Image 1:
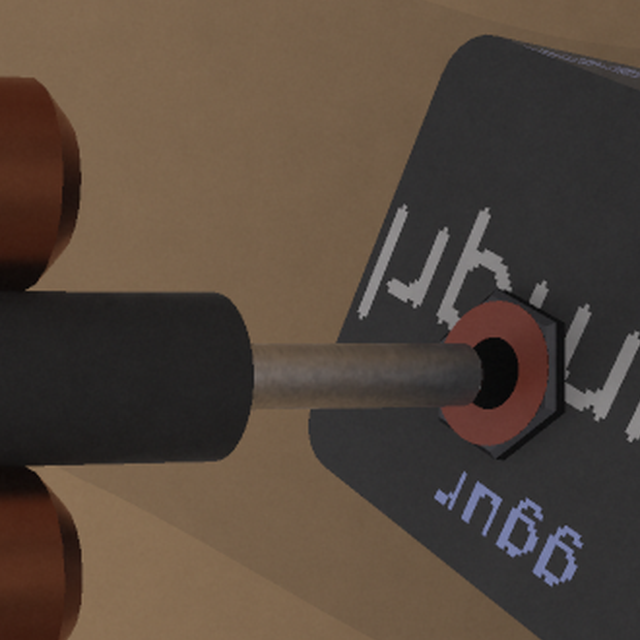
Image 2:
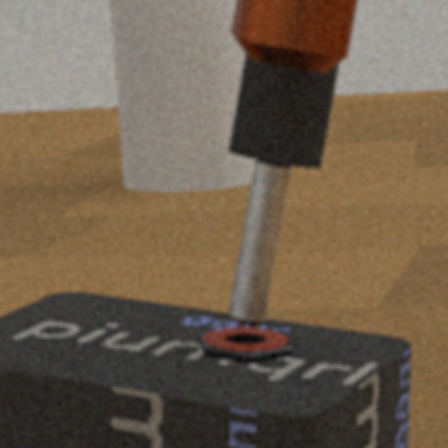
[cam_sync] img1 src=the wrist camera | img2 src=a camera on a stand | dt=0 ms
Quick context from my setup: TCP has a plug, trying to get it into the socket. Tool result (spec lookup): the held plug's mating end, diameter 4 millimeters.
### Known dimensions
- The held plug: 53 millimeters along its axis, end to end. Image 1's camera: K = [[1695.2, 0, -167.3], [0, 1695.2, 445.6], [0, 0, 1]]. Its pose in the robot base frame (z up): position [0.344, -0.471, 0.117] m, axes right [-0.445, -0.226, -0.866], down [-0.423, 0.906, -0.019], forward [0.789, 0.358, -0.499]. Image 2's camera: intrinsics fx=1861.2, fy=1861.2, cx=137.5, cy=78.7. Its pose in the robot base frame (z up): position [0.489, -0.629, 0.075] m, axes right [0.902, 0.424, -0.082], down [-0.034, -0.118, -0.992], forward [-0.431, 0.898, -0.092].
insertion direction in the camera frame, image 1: [0.91, 0.07, 0.42]
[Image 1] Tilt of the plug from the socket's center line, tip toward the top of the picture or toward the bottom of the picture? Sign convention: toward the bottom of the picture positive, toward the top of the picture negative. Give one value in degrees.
-6
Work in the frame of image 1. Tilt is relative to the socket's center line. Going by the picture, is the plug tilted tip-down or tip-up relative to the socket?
tip-up
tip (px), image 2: [245, 322]
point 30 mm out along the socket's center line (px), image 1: [91, 328]
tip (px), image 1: [469, 374]
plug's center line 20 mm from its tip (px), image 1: [181, 377]
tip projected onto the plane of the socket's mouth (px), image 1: [491, 377]
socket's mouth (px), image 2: [245, 339]
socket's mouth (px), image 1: [490, 373]
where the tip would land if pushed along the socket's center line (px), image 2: [245, 338]
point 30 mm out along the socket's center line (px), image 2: [250, 64]
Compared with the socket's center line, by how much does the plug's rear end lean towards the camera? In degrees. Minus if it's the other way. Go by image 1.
-9
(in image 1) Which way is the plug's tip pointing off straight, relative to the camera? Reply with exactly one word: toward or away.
toward
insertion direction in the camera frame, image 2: [-0.01, 0.99, 0.14]
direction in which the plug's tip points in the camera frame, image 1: [0.96, -0.02, 0.27]
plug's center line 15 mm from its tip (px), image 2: [269, 186]
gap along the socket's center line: 0.18 cm
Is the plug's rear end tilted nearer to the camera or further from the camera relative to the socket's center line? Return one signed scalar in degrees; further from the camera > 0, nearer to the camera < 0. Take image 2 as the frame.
+5
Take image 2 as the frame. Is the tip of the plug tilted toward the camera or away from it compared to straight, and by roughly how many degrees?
Toward the camera, 5°
